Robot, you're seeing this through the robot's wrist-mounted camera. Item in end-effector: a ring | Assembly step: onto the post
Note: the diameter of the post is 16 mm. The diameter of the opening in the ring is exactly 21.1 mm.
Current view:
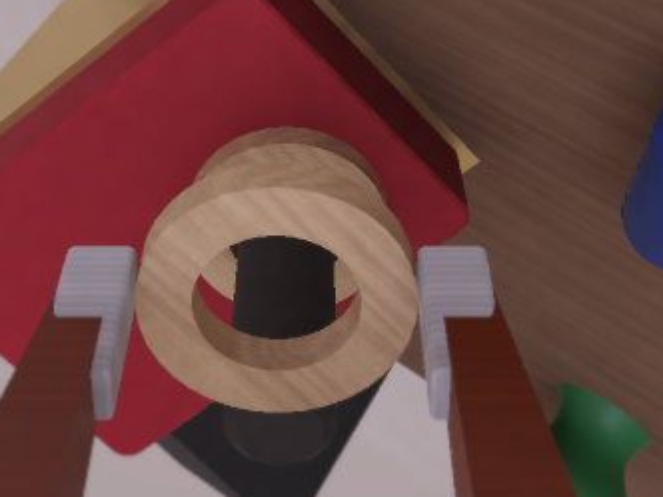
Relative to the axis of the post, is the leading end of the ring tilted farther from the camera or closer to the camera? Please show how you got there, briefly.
If it were straight, the ring would be seen about 40° from end-on
It's seen about 41° from end-on
Its back end leans 41 - 40 = 1° farther from the camera, so its leading end points closer to the camera
So: Closer
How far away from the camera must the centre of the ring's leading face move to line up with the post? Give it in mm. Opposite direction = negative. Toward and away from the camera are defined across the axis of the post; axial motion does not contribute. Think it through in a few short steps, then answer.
Leading end at x=277, y=274, post at x=279, y=432
Gap along the axis ≈ 1.7 mm
Pushed straight on, it lands at x=278, y=266
Its miss has a component of 165.8 px closer to the camera
Scale that way ≈ 6.02 px/mm
Offset = 165.8 / 6.02 = 27.5 mm
So: 27.5
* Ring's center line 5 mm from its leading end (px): x=276, y=303
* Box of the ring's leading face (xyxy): [141, 160, 414, 380]
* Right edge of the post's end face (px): x=323, y=433
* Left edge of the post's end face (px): x=236, y=430
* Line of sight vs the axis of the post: 46°
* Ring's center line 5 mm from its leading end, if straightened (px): x=276, y=302
